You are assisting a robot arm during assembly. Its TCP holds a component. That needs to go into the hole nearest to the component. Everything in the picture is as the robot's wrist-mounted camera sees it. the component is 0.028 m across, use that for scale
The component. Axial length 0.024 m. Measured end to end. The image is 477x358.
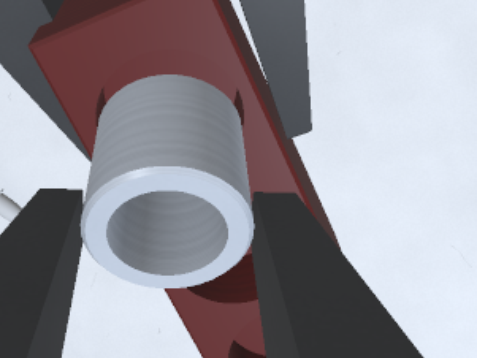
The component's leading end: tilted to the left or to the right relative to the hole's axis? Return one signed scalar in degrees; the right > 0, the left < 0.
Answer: 1
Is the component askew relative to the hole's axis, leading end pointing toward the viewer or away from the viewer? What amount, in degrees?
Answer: toward, 12°
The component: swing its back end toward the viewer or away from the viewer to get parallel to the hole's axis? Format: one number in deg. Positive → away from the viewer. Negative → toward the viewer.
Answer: -12
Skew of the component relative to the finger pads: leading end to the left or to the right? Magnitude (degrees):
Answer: 0°
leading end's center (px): (169, 133)
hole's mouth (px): (170, 118)
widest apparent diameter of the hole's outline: 148 px
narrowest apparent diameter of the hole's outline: 133 px
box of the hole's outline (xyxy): [95, 49, 244, 182]
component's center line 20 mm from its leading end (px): (167, 214)
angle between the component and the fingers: 13°
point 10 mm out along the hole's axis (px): (169, 144)
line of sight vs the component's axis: 41°
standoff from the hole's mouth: 6.0 mm
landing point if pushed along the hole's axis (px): (170, 118)
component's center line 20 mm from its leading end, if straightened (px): (169, 195)
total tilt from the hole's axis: 12°
